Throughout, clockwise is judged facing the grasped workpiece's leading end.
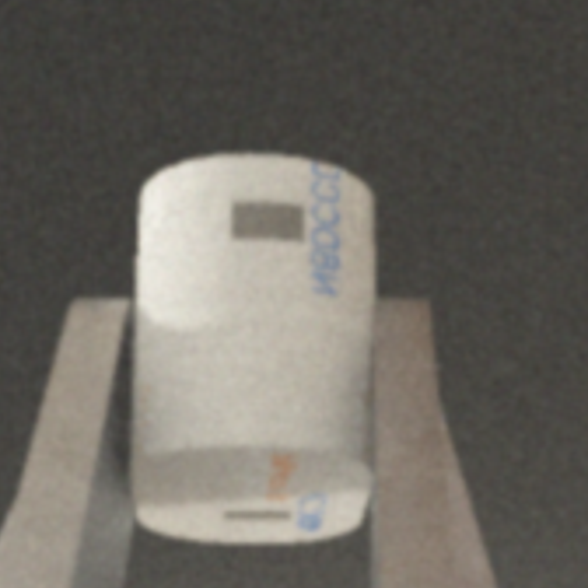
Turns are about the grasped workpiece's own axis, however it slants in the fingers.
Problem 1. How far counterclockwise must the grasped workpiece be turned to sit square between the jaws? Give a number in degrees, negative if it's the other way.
-4
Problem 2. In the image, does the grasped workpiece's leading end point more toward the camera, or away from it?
away
